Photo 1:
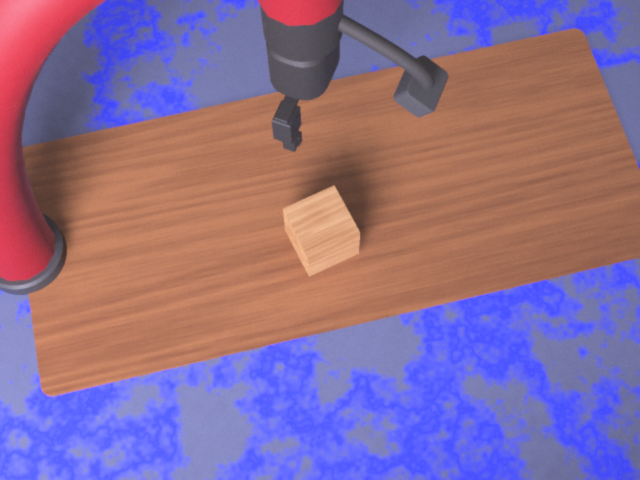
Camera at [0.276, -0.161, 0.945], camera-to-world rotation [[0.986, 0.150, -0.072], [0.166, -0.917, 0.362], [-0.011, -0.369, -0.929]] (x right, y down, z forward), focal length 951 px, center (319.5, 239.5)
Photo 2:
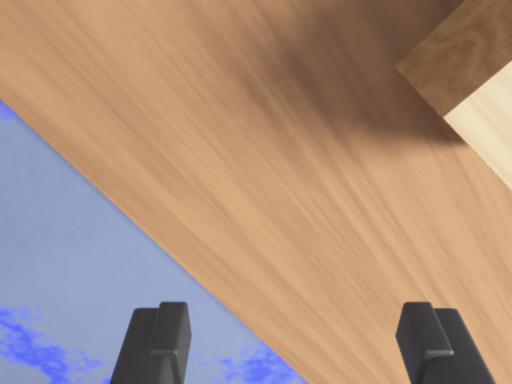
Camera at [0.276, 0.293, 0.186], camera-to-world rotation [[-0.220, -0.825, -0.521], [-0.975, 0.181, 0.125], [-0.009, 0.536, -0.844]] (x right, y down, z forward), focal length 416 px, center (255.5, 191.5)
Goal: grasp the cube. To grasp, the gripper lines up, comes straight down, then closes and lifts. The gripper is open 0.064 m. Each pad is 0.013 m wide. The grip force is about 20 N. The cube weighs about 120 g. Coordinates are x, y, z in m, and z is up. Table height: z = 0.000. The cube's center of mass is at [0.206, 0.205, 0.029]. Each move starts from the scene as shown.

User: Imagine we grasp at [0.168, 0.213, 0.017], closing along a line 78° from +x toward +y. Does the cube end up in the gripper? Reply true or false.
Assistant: false

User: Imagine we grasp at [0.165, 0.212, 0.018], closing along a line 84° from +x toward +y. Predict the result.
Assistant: It slips out as the fingers close.
